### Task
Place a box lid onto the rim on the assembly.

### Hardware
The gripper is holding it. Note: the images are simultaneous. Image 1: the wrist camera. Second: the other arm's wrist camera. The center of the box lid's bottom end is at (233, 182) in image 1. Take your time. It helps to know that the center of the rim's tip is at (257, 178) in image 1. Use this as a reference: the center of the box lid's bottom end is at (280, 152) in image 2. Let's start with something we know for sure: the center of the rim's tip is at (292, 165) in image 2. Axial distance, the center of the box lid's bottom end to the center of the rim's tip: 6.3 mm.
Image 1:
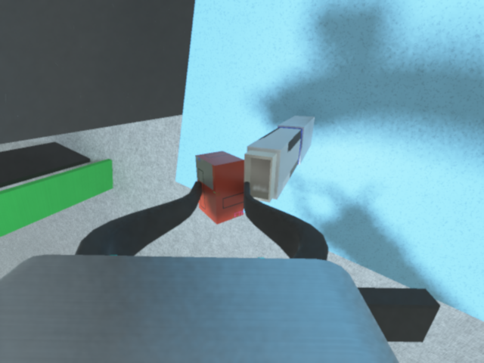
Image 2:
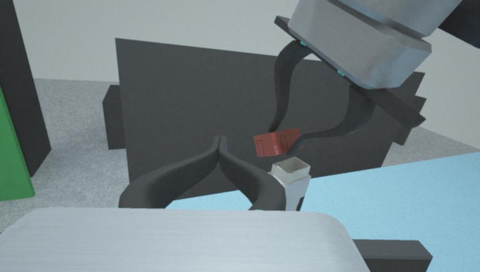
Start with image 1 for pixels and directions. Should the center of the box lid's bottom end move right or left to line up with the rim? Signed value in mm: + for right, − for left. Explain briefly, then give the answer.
Leading end at (233, 182), rim at (257, 178)
Gap along the axis ≈ 6.3 mm
Pushed straight on, it lands at (237, 178)
Its miss has a component of 20.2 px left
Scale that way ≈ 1.45 px/mm
Offset = 20.2 / 1.45 = 13.9 mm
Answer: 13.9

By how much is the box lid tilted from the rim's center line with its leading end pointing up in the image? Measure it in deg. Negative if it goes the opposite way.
0

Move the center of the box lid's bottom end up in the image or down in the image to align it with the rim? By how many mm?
Up, 2.2 mm

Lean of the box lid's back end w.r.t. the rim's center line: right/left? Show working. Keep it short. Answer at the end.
Leading end at (233, 182)
10 mm back along its center line: (219, 185)
If it were straight, that would be at (226, 188)
The difference has a component of 7.9 px left
At about 1.5 px/mm, that's 7.9 / 1.5 = 5.3 mm
Its back end leans asin(5.3 / 10) = 32° that way, so its leading end points right
Answer: Left
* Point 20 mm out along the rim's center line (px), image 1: (245, 191)
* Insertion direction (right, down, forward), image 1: [0.38, -0.35, 0.85]
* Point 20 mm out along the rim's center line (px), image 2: (297, 145)
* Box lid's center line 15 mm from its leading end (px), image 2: (277, 136)
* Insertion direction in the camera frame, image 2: [-0.13, 0.90, 0.42]
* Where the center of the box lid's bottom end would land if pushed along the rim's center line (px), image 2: (279, 158)

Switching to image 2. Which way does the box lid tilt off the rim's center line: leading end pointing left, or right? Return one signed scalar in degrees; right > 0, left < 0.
25

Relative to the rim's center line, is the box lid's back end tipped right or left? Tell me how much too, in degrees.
Left, 25 deg

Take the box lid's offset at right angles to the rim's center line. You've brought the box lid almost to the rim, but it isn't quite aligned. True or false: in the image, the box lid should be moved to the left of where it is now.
False
